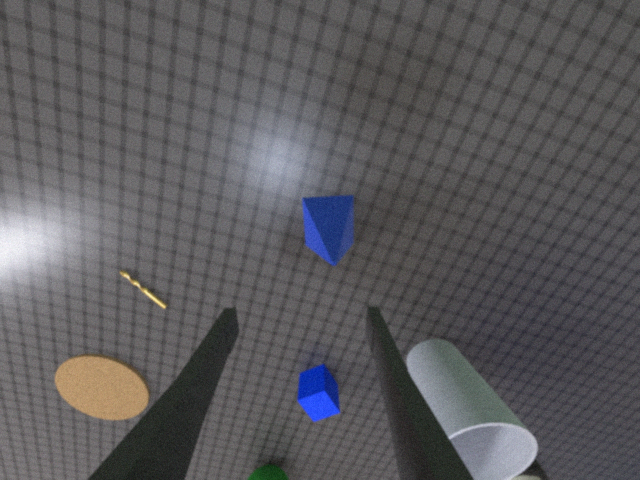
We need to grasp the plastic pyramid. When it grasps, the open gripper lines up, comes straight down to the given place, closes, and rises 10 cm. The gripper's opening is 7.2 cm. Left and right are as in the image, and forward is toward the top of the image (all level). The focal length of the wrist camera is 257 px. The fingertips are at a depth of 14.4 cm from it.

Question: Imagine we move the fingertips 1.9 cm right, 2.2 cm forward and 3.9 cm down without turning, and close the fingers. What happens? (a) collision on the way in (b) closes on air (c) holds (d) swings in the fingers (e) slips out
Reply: c

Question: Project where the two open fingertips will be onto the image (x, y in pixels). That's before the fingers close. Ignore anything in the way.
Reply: (278, 254) and (386, 253)

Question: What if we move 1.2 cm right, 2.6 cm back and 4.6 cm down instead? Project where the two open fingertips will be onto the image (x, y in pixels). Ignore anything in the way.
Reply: (274, 308) and (368, 307)

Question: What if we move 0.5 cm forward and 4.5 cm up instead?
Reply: (202, 384) and (386, 382)

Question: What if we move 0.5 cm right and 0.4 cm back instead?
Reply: (247, 324) and (374, 323)

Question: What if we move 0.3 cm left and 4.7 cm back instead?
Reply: (241, 380) and (356, 379)
